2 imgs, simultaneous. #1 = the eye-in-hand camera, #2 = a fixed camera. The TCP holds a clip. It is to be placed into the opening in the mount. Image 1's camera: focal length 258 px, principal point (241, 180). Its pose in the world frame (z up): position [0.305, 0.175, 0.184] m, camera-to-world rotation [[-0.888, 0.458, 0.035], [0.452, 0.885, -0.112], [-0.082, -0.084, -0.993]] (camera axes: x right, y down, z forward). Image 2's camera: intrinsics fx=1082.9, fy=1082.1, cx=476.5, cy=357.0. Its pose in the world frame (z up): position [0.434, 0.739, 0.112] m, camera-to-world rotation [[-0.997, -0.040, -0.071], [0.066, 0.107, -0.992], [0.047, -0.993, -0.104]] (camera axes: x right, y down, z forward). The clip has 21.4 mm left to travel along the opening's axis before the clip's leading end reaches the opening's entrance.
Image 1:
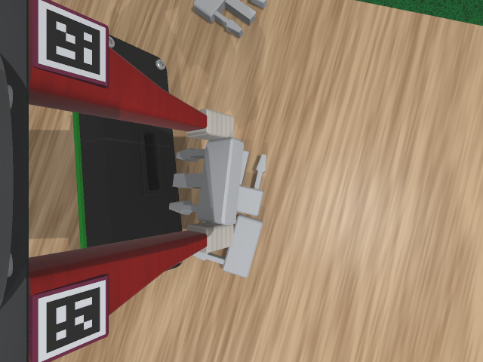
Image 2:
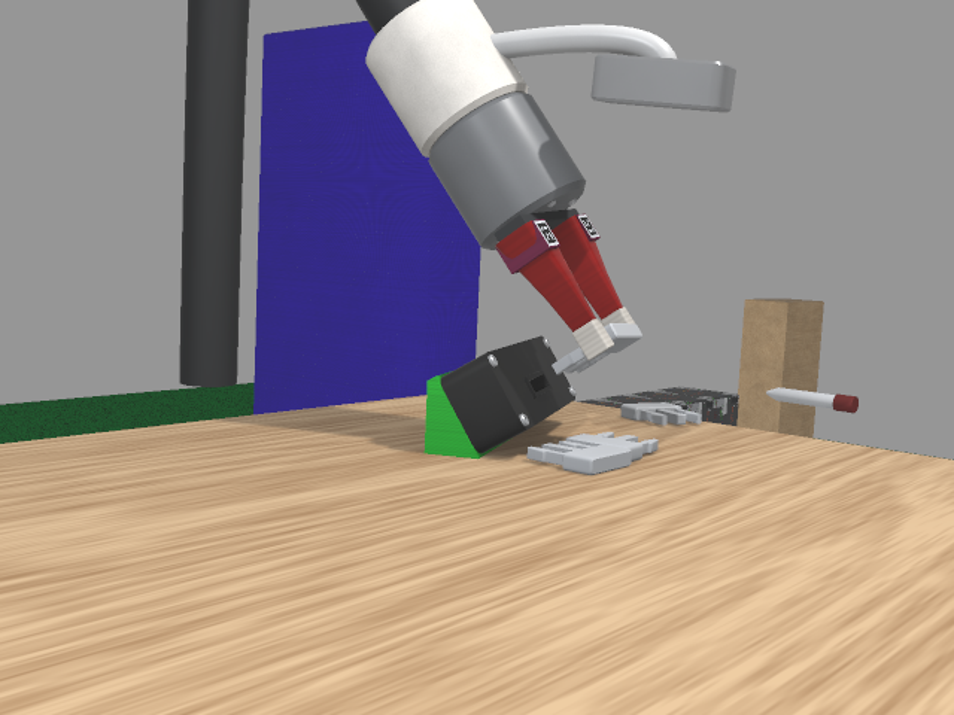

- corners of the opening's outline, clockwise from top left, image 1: (143, 129), (154, 131), (160, 190), (148, 190)
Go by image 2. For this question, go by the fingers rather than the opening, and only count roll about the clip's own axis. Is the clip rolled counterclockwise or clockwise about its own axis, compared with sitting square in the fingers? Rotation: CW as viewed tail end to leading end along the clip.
clockwise
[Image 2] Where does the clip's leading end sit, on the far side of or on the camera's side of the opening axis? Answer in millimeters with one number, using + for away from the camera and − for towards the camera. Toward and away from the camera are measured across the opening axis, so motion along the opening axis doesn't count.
-15.9
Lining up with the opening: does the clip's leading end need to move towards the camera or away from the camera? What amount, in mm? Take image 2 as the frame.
away, 15.9 mm
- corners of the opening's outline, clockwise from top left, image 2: (528, 380), (543, 373), (549, 385), (535, 392)
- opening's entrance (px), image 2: (539, 382)
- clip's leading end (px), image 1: (177, 181)
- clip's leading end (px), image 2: (566, 368)
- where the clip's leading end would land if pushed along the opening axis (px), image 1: (154, 186)
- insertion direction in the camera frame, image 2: [-0.84, 0.46, 0.29]
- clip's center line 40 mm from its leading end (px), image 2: (624, 332)
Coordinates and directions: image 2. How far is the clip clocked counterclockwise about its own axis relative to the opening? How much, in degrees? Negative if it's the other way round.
-9
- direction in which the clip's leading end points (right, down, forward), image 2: [-0.75, 0.50, 0.42]
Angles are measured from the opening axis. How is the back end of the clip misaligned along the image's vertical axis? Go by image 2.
Tilted up
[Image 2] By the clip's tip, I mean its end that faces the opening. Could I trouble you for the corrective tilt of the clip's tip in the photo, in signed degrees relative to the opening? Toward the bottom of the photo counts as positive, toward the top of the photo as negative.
-4°
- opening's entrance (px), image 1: (151, 160)
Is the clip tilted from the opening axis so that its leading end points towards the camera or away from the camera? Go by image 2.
away
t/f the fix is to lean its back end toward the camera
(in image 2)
false
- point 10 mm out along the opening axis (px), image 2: (554, 374)
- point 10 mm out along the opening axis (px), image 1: (162, 157)
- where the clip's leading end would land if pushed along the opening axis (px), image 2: (533, 386)
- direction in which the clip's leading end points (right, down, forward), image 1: [-0.76, 0.00, 0.65]
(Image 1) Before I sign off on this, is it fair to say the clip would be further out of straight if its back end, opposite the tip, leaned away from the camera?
No
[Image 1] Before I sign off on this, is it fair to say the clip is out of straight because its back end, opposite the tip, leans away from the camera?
No
